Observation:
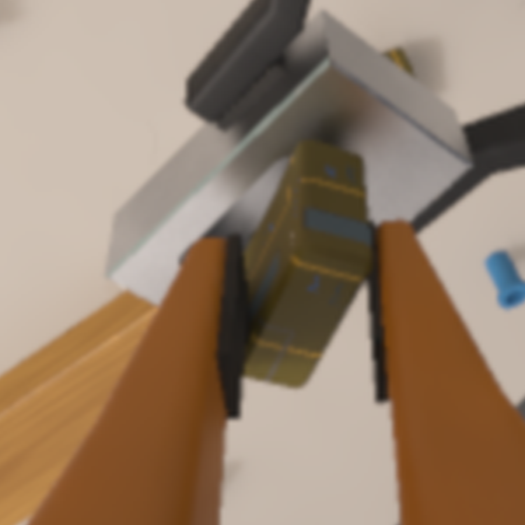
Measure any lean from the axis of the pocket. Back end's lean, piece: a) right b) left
b
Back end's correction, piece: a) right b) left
a
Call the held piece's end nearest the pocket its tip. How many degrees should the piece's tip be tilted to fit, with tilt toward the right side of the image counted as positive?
-4°
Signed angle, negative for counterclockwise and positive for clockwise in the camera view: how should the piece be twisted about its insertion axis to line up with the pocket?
21°
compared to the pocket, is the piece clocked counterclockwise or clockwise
counterclockwise
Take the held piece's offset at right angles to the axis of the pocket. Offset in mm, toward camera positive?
6 mm
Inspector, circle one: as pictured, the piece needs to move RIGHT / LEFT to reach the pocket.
Left
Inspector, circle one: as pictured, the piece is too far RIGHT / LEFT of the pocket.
Right
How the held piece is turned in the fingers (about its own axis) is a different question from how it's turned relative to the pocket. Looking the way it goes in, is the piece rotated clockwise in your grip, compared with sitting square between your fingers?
Yes
